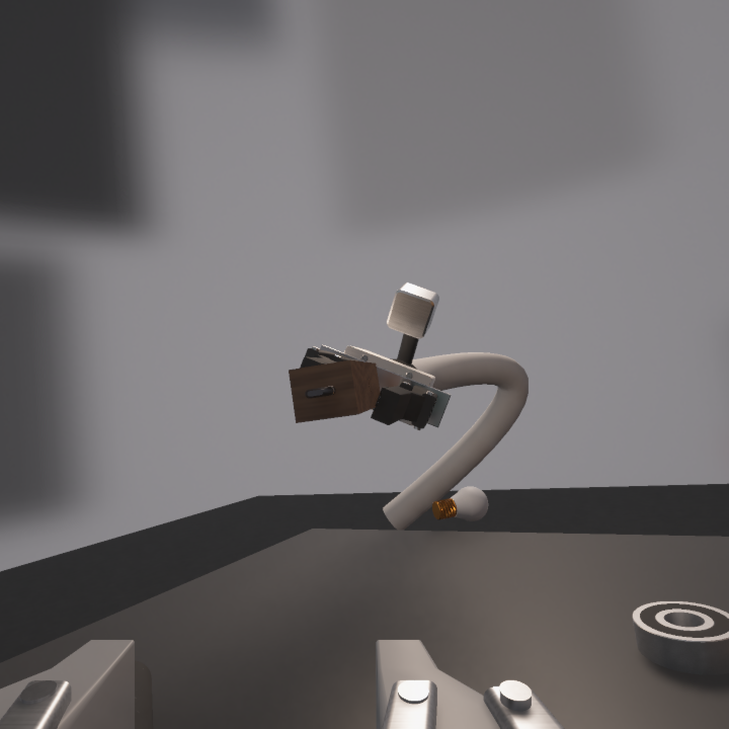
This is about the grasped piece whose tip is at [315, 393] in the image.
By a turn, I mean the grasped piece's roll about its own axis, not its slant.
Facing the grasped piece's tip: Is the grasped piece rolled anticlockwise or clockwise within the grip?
anticlockwise
